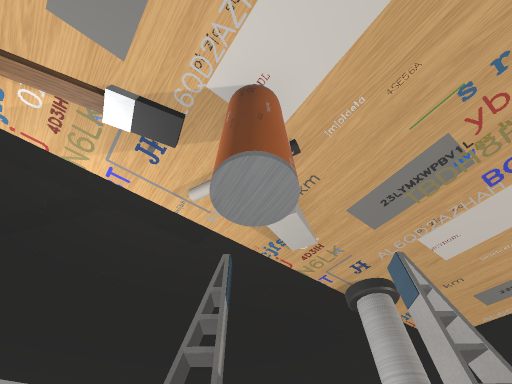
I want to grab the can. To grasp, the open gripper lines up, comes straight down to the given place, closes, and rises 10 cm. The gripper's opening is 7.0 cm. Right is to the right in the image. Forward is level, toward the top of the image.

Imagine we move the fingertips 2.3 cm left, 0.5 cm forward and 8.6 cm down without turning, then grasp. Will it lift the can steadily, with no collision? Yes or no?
Yes

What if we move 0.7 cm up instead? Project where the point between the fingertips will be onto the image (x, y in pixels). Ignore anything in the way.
(314, 275)

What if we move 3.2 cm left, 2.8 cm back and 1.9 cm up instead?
(238, 334)
